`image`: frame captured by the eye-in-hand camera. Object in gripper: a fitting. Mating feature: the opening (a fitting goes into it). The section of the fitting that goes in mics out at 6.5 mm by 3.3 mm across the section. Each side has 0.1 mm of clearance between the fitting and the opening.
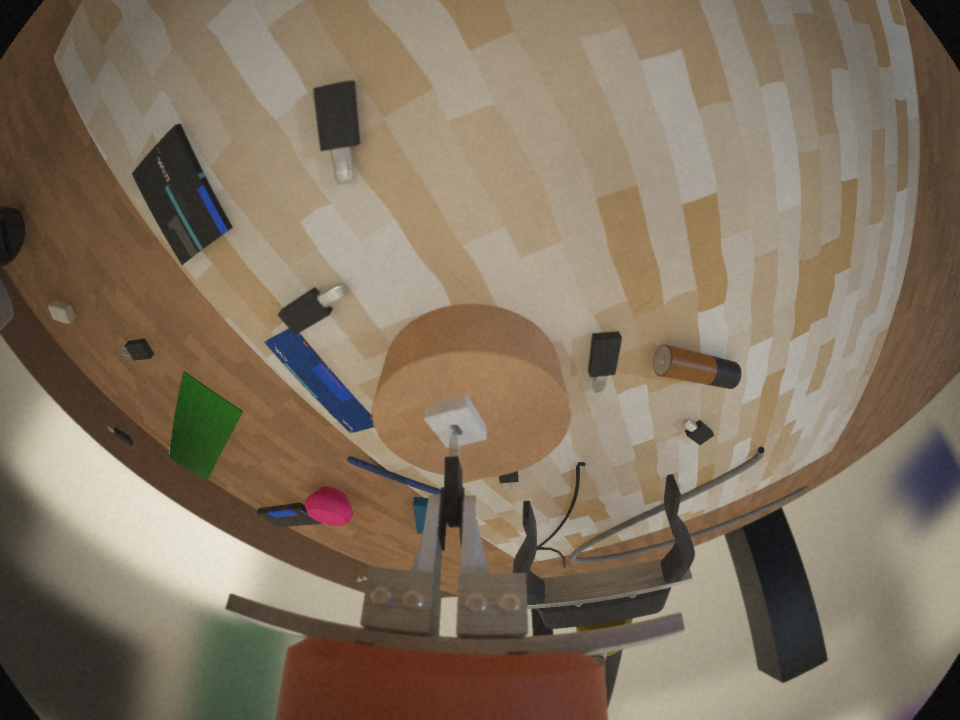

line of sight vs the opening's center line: 52°
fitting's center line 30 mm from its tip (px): [453, 512]

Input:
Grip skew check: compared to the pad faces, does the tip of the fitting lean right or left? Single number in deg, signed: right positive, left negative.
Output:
-2
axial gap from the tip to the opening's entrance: 1.4 mm
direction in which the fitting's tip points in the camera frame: [-0.02, -0.72, 0.70]

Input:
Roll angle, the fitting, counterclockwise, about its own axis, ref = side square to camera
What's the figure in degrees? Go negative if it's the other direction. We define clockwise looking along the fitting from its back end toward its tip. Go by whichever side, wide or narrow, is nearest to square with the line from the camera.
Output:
+8
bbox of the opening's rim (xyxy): [449, 424, 462, 435]

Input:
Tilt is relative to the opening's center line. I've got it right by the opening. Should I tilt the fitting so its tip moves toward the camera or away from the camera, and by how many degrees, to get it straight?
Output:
Tip away from the camera, 4°

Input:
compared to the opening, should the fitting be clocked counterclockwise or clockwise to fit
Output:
counterclockwise
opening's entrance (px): [456, 429]
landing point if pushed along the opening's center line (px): [454, 432]

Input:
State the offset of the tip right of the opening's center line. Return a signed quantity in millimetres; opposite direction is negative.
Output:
-0.6

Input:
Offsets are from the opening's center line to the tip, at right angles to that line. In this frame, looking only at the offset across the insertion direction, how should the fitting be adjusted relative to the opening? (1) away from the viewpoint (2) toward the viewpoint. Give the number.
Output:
2
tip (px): [454, 435]
